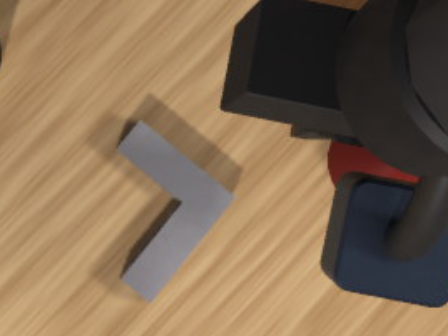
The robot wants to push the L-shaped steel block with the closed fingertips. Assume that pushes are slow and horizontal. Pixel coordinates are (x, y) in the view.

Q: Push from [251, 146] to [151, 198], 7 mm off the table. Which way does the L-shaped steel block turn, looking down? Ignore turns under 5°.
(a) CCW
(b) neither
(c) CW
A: a
